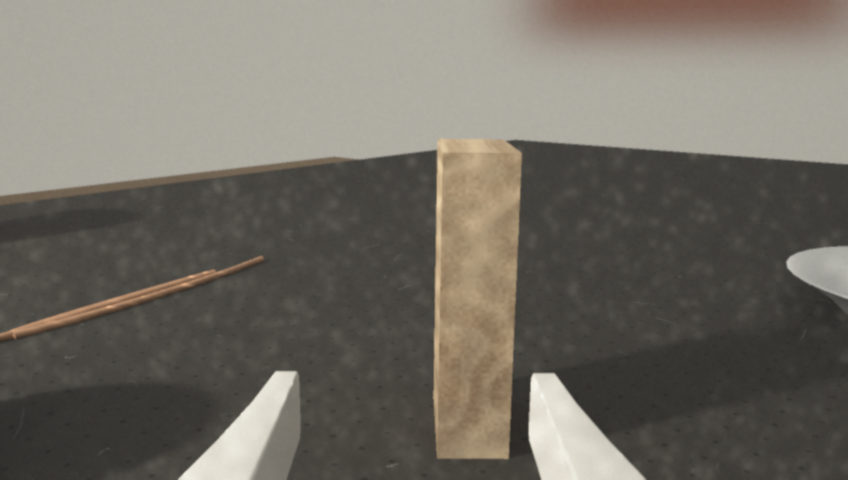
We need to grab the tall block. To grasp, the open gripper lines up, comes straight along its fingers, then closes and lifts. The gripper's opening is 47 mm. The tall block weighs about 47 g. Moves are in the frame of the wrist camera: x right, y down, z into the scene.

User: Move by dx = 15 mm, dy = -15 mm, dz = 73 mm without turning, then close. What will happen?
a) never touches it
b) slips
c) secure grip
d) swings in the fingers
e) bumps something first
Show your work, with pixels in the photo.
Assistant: Open fingertips: (390, 298) and (543, 299)
Their height above the table: 44 mm
Way in: clear.
The fingers overlap it by 18 mm from their tips.
Width at the pads: 21 mm
Once gripped, the pads press on it head-on.
Weight: about 47 g
Center of mass: (471, 291)
The pads can hold that.
Answer: c

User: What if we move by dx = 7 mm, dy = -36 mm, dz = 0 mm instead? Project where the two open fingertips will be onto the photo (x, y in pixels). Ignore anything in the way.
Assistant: (335, 224) and (565, 226)

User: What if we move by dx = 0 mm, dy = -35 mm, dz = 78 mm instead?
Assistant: (344, 235) and (494, 236)
